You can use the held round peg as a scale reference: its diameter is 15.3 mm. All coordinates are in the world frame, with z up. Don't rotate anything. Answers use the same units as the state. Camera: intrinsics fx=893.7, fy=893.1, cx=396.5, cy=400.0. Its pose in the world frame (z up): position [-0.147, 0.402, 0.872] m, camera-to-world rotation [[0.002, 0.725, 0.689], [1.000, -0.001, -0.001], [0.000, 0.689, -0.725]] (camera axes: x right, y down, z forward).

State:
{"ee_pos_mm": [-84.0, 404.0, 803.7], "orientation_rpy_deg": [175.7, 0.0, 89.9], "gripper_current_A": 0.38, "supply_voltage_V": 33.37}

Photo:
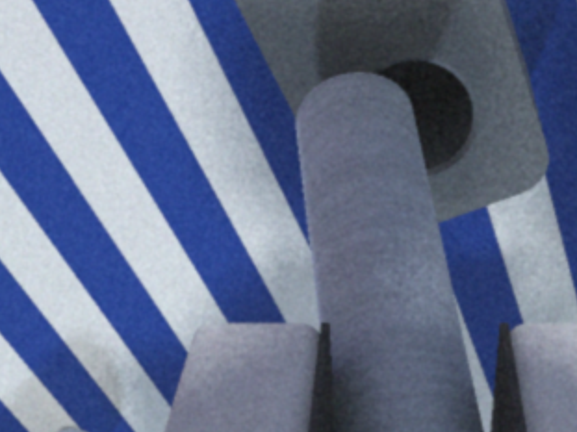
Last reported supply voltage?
33.37 V
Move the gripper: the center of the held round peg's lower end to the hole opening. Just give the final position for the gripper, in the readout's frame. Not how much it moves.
[-82.3, 411.9, 799.7]
